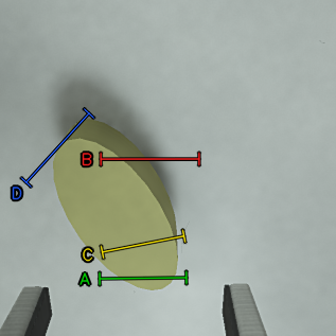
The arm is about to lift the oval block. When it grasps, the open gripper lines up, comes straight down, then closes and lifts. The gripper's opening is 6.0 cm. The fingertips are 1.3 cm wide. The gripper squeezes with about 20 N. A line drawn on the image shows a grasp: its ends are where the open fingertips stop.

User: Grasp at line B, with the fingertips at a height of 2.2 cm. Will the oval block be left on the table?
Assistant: Yes
